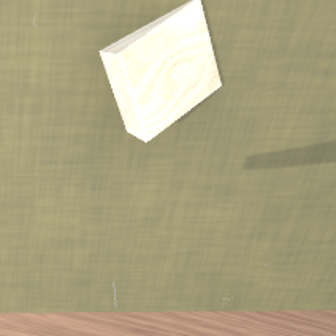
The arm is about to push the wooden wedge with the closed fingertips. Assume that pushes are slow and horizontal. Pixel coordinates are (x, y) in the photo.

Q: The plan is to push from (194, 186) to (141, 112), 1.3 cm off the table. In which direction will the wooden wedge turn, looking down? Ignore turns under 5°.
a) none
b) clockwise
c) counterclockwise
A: b
